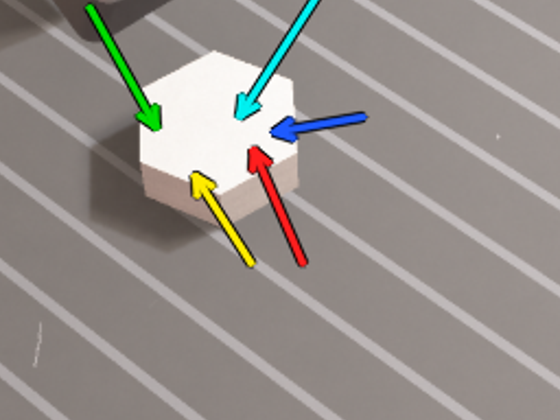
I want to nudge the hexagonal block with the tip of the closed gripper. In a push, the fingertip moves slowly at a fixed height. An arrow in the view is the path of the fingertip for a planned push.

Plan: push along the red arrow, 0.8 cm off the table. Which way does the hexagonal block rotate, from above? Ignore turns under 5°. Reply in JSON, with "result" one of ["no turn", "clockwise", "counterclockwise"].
{"result": "counterclockwise"}
